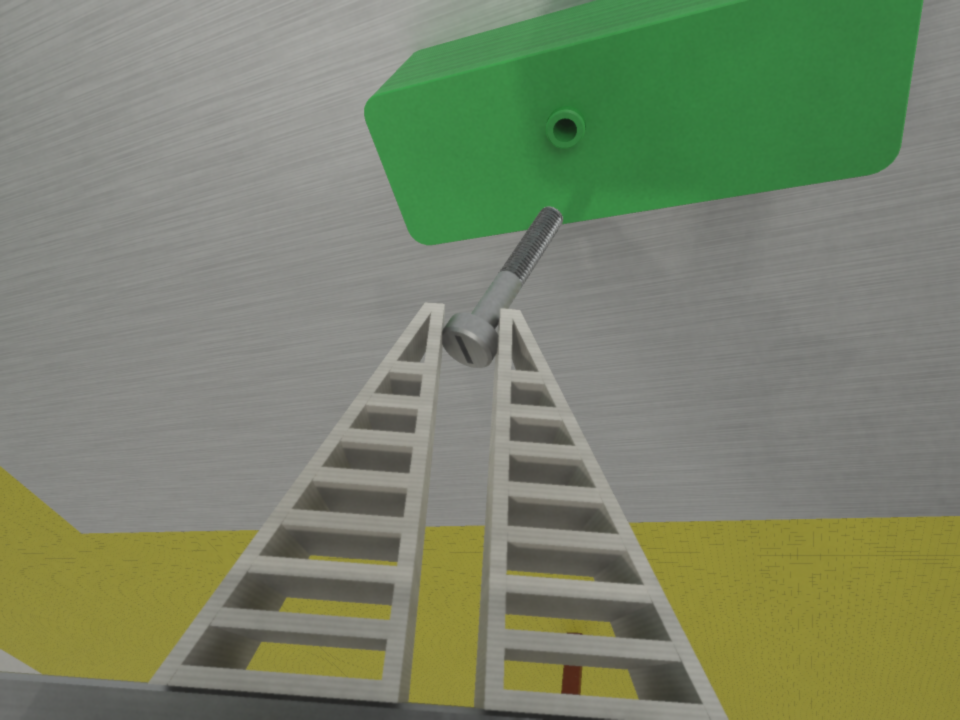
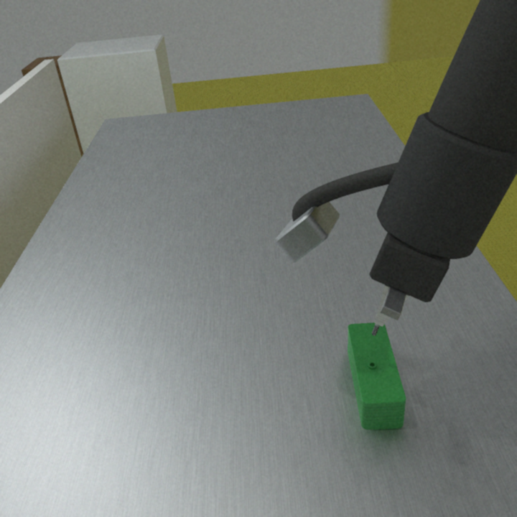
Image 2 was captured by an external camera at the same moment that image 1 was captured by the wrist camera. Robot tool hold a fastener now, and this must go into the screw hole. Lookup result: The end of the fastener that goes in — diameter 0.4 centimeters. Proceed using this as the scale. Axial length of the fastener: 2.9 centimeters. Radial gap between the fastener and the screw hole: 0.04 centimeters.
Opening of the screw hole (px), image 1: [565, 130]
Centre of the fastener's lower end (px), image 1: [551, 216]
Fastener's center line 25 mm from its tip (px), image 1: [477, 329]
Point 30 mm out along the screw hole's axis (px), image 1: [548, 200]
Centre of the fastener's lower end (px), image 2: [374, 333]
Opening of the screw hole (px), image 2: [372, 364]
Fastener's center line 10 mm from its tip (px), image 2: [376, 327]
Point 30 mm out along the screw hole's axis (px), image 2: [373, 339]
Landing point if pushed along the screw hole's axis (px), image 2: [372, 363]
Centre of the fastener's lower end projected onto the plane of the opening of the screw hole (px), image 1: [570, 131]

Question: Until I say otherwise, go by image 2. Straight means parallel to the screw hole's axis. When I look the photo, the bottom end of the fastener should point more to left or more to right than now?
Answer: right

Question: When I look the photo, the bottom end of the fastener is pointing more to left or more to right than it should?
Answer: left

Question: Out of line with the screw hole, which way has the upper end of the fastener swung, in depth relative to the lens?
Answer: Toward the lens

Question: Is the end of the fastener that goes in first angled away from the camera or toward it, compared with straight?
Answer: away

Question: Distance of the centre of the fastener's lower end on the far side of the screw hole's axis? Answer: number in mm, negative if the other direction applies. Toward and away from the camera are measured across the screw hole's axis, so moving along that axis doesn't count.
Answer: 1.1

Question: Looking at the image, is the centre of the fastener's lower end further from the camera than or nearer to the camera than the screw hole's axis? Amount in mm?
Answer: Further, 1.1 mm

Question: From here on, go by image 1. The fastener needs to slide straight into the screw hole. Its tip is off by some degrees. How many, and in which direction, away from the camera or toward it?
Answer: 13 degrees, toward the camera.

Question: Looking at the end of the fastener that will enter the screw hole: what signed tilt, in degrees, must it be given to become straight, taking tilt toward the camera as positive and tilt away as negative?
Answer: -13°
